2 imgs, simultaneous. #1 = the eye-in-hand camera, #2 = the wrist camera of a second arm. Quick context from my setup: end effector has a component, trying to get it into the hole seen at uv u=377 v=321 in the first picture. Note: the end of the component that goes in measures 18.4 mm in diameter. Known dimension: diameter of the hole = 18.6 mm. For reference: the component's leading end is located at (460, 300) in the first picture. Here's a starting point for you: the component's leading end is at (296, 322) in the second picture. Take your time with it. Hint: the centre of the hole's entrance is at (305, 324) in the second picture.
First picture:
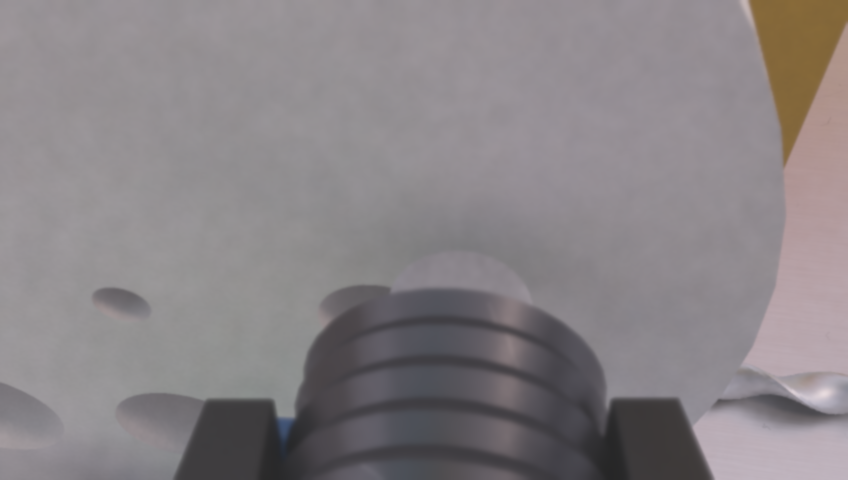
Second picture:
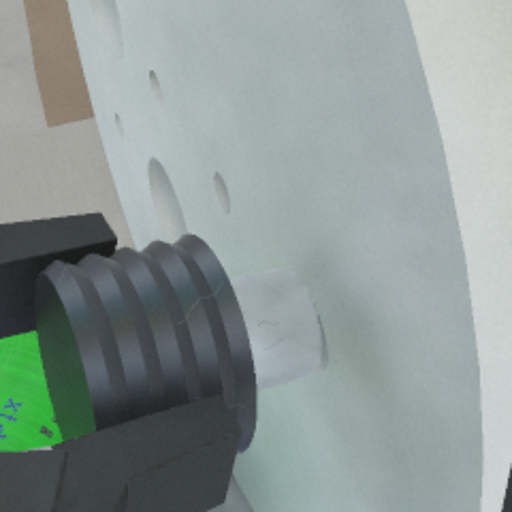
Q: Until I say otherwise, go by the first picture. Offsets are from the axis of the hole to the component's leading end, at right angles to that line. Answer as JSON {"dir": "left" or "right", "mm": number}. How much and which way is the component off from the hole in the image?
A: {"dir": "right", "mm": 11}
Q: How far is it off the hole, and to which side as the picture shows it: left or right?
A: 11 mm to the right
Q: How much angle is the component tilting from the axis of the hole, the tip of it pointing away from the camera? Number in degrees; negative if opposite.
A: +8
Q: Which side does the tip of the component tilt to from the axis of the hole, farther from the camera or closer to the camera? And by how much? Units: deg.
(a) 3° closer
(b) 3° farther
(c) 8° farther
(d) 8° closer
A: c
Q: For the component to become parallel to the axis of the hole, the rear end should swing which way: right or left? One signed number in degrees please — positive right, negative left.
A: +1
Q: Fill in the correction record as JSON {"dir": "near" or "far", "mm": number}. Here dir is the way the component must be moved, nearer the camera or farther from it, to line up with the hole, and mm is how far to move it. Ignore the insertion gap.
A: {"dir": "far", "mm": 20}
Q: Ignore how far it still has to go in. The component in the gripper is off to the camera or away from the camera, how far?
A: To the camera, 20 mm.
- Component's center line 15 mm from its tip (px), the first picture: (453, 392)
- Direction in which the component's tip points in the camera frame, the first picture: [0.08, -0.67, 0.73]
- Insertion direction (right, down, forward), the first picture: [0.09, -0.77, 0.63]
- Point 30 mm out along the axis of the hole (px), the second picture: (154, 378)
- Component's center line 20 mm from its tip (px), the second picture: (181, 351)
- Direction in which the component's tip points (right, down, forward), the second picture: [0.90, -0.20, 0.39]
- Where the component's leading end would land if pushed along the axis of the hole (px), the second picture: (342, 305)
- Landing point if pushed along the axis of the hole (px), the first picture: (464, 249)
